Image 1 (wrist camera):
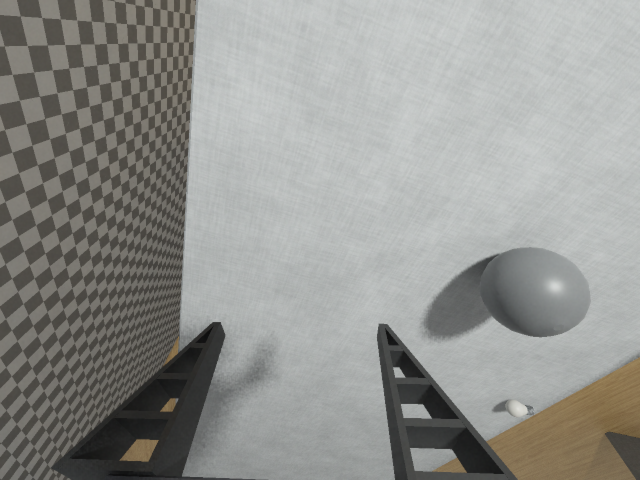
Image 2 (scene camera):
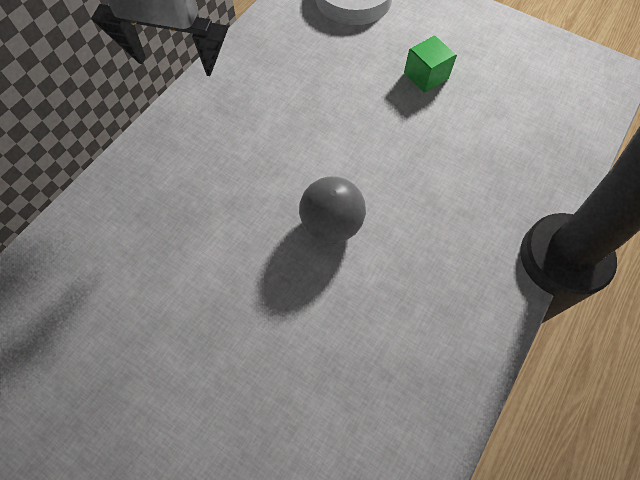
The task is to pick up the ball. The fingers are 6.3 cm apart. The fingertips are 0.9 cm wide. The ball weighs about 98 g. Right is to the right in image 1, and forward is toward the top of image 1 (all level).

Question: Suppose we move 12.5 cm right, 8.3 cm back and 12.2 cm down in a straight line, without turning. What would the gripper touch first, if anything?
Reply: The ball
